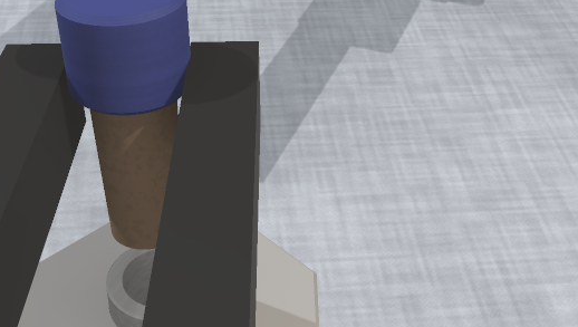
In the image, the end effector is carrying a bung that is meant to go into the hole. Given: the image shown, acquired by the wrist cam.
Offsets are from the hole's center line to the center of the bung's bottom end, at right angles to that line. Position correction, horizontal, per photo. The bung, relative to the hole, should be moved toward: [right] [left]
Right
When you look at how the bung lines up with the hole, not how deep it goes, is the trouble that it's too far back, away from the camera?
Yes
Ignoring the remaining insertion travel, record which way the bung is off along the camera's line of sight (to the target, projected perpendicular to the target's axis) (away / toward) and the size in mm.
Away, 4.3 mm
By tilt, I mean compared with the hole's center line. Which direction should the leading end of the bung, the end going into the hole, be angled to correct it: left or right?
left
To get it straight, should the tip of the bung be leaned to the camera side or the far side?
Lean it 6° to the far side.
